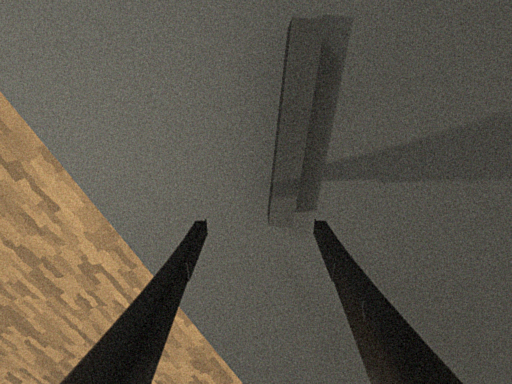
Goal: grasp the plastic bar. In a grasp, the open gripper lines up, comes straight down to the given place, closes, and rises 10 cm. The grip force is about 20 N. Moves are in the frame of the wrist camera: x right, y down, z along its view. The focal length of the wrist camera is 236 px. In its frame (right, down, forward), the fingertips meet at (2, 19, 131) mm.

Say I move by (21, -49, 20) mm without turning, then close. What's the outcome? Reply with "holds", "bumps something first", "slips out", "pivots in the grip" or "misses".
misses
